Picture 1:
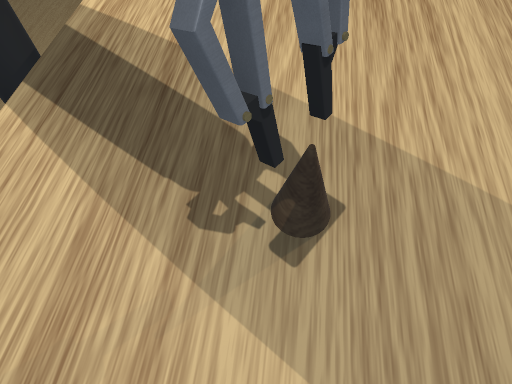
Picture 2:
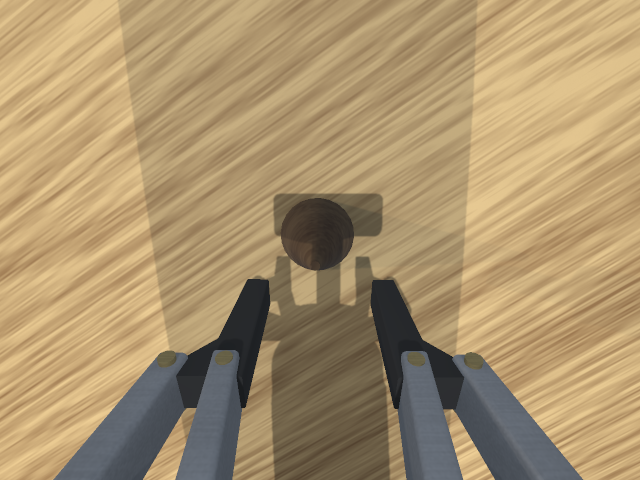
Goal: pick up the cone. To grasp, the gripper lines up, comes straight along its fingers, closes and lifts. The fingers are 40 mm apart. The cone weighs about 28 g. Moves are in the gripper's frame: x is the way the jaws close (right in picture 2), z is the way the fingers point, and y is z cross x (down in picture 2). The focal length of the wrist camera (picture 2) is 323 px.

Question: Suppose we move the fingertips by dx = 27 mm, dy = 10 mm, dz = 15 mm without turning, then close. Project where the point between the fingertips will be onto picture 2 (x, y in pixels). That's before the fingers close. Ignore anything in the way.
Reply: (380, 292)

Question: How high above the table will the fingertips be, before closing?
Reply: 63 mm

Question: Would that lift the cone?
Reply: No.

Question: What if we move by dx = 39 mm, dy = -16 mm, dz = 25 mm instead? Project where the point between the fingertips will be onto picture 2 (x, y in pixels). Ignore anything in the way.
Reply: (409, 229)

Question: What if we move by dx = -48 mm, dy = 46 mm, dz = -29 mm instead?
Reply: (191, 438)
